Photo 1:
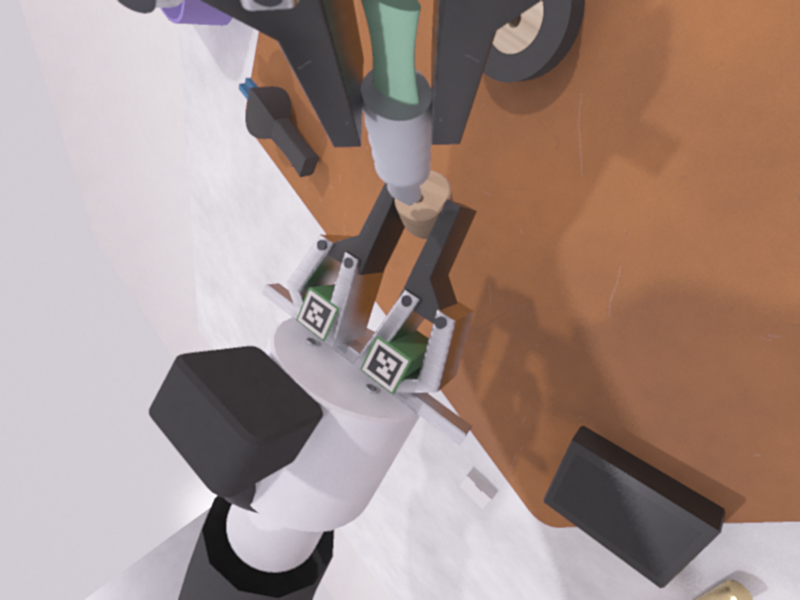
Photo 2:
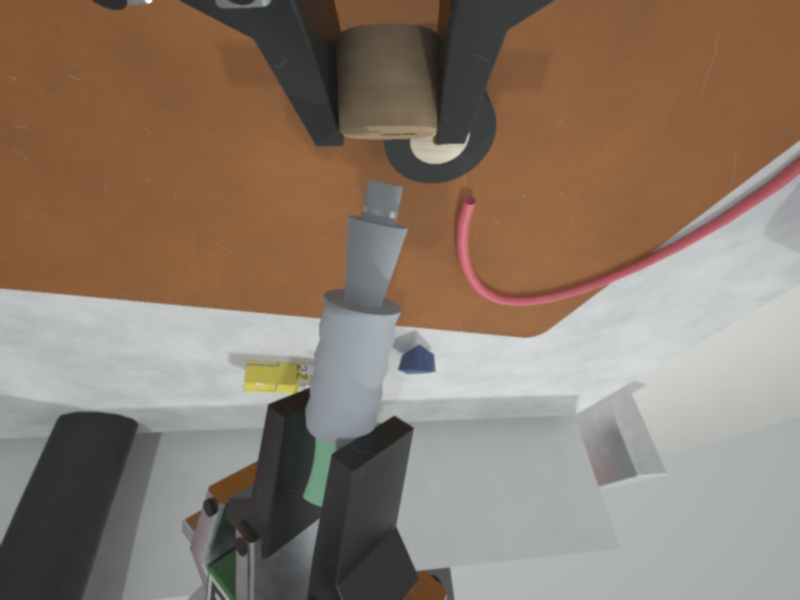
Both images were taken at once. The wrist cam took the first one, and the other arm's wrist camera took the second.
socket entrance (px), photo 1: (414, 196)
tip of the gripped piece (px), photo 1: (405, 199)
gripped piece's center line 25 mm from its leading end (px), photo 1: (402, 162)
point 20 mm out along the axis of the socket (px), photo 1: (403, 163)
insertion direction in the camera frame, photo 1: [0.23, 0.29, 0.93]
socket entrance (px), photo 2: (398, 134)
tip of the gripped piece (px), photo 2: (385, 183)
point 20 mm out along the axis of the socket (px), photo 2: (399, 237)
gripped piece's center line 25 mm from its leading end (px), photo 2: (361, 307)
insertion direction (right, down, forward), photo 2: [-0.01, -0.95, -0.30]
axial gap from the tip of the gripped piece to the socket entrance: 9 mm
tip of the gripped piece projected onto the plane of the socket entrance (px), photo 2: (384, 131)
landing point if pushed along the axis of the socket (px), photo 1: (410, 212)
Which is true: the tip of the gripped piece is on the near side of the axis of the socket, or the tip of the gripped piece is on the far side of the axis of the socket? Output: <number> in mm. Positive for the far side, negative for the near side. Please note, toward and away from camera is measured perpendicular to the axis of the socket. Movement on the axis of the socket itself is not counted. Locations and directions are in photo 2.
-6
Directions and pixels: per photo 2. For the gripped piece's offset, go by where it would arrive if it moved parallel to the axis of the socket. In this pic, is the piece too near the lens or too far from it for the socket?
Too near
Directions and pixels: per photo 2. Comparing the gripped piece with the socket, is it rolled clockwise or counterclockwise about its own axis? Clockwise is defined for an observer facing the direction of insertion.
counterclockwise
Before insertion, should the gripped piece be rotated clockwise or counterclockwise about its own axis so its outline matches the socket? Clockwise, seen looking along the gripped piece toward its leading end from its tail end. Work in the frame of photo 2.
clockwise
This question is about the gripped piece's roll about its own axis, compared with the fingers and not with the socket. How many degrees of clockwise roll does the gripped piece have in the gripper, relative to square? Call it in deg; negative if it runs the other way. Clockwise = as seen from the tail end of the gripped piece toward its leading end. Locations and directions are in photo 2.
+29
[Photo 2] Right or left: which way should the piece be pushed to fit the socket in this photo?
It should be pushed to the right.
